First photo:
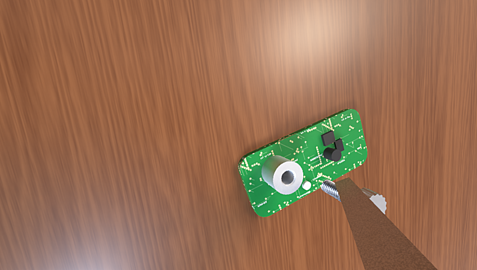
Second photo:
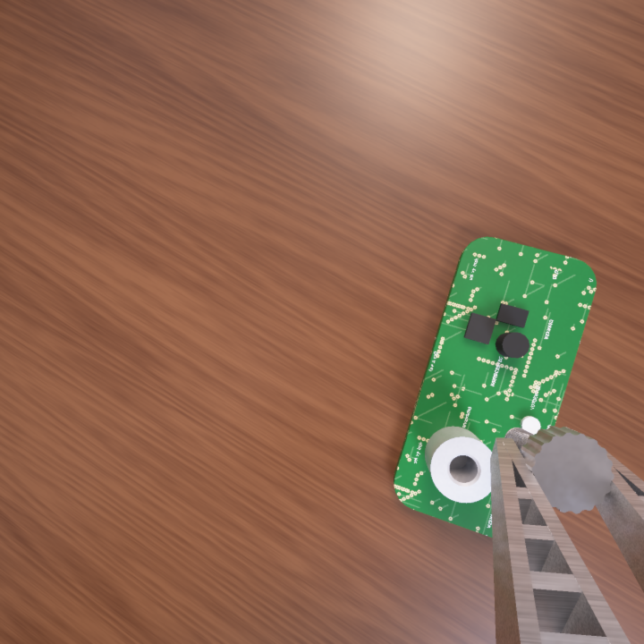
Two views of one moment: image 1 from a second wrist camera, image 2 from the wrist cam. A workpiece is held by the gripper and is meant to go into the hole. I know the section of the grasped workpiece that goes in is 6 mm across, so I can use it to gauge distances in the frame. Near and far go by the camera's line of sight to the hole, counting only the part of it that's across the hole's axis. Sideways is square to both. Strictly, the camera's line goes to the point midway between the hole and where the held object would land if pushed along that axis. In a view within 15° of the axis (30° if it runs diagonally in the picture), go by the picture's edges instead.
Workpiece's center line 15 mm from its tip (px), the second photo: (548, 458)
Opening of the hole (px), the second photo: (463, 469)
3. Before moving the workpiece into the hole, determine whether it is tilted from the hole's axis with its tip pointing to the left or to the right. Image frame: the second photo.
Left
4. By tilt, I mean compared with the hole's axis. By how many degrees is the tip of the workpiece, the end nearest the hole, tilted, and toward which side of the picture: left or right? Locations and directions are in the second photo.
5° to the left
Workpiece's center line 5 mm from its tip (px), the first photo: (333, 189)
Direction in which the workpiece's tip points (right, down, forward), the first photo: [-0.35, -0.20, 0.92]
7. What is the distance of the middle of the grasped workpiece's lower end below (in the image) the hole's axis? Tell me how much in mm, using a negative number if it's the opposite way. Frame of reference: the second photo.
-10.3
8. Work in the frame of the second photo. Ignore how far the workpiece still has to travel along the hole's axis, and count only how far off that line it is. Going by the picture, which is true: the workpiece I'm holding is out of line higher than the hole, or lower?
higher
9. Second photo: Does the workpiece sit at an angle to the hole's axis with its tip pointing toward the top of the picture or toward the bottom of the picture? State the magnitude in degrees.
Up, 1 deg
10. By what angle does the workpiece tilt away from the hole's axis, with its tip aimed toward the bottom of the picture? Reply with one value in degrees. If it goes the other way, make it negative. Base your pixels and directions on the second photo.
-1
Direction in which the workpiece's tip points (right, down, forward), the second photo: [0.04, 0.02, 1.00]
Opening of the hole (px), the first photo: (288, 178)
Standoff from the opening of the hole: 9.5 mm
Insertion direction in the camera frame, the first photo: [-0.31, -0.12, 0.94]
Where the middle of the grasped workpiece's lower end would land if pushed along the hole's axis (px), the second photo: (504, 430)
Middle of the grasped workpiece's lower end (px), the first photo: (325, 185)
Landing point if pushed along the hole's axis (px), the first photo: (312, 178)
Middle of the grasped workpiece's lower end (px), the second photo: (516, 439)
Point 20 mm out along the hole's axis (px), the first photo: (314, 193)
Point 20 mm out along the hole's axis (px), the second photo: (483, 498)
